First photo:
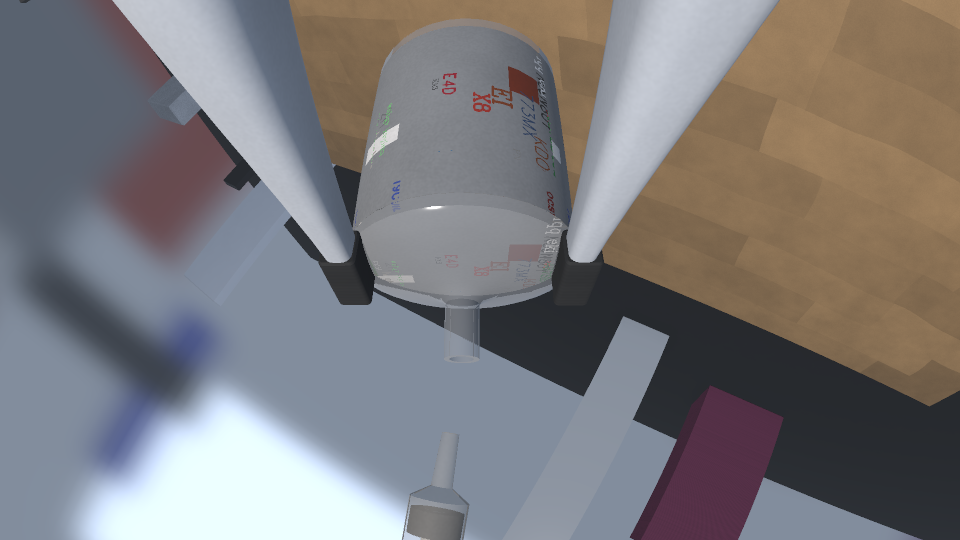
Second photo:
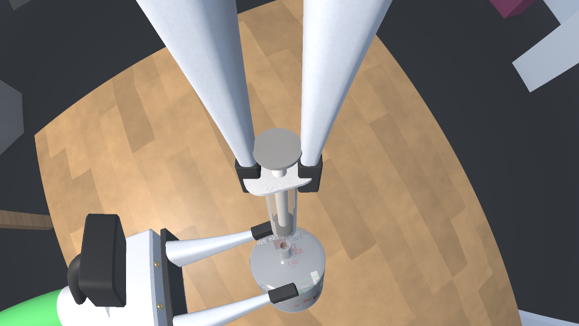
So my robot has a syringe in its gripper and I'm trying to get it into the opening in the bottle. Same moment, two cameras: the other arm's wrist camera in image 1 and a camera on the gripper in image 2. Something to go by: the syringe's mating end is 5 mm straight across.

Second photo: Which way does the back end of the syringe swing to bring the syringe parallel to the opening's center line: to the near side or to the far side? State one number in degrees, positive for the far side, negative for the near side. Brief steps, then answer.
If it were straight, the syringe would be seen about 27° from end-on
It's seen about 19° from end-on
Its back end leans 27 - 19 = 8° to the near side, so its tip points to the far side
So: 8
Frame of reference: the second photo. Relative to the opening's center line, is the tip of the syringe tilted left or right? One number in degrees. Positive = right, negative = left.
-2
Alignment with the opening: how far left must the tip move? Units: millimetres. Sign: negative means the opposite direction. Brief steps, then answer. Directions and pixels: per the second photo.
Tip at (284, 236), opening at (284, 245)
Gap along the axis ≈ 17.4 mm
Pushed straight in, it lands at (287, 248)
Its miss has a component of 2.3 px right
Scale that way ≈ 1.5 px/mm
Offset = 2.3 / 1.5 = 1.5 mm
So: 1.5
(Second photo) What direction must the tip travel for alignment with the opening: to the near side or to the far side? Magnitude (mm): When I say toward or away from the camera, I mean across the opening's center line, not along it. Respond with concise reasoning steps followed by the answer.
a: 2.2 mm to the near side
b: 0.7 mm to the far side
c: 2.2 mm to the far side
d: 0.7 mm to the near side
The second photo: tip at (284, 236), opening at (284, 245)
The first photo: tip at (450, 433), opening at (461, 359)
Let g be the gap along the axis, d the offset away from the second photo's camera, and s the offset to the right in the second photo
s ≈ 1.6 mm
In the second photo it looks 5.5 mm out along the axis: 0.43 g + 0.9 d - 0.01 s = 5.5
In the first photo it looks 17.2 mm out along the axis: 0.97 g + 0.01 d + 0.23 s = 17.2
Solving: g = 17.4 mm, d = -2.2 mm
So: c
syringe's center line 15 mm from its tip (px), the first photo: (440, 496)
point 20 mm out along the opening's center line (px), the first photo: (460, 444)
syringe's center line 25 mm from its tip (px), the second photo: (283, 221)
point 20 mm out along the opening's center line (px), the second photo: (281, 232)
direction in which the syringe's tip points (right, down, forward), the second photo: [0.01, 0.54, 0.84]
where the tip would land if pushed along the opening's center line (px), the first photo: (451, 360)
